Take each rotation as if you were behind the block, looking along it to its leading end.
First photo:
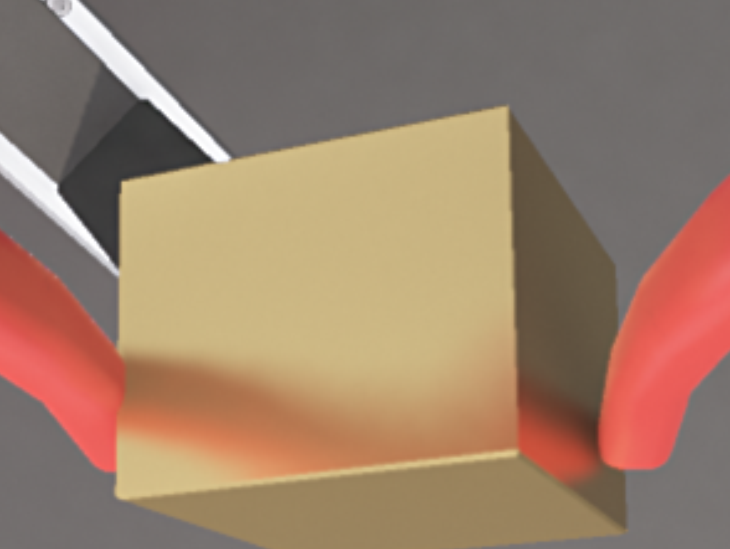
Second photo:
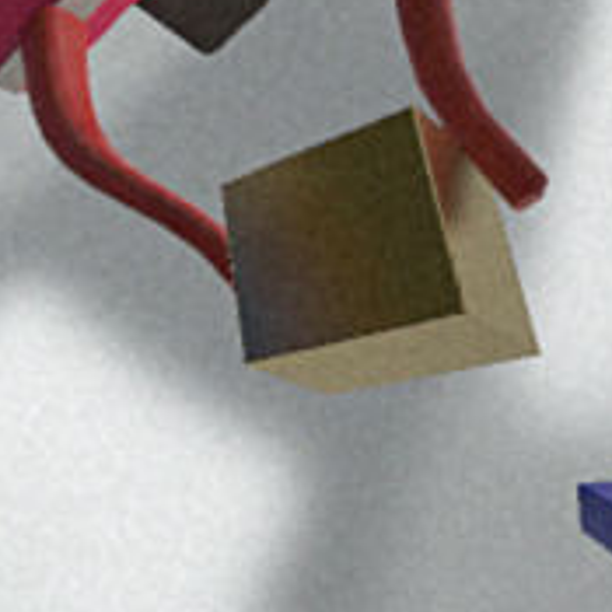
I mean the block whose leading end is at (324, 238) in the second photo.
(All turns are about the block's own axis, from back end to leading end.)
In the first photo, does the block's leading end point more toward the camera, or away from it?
away
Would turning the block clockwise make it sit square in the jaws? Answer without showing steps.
yes
